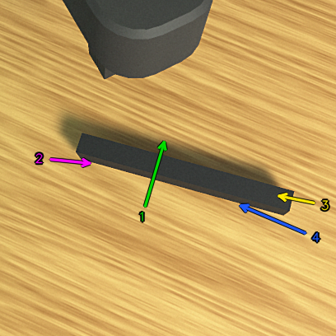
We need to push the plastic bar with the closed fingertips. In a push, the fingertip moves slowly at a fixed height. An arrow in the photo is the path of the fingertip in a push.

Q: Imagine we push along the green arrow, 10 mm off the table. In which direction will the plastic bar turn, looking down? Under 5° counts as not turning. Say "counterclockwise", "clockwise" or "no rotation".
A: clockwise
